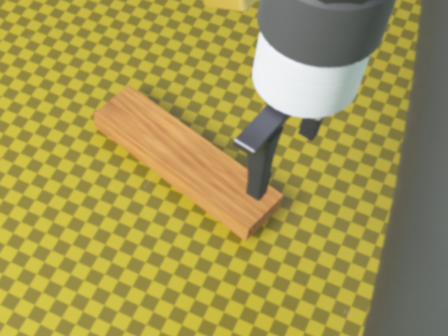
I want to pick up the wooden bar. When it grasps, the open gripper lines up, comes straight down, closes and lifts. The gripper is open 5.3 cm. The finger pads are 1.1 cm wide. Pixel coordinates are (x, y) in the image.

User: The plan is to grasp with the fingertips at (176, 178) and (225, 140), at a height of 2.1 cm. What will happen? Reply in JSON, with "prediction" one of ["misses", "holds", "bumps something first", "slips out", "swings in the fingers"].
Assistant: {"prediction": "misses"}
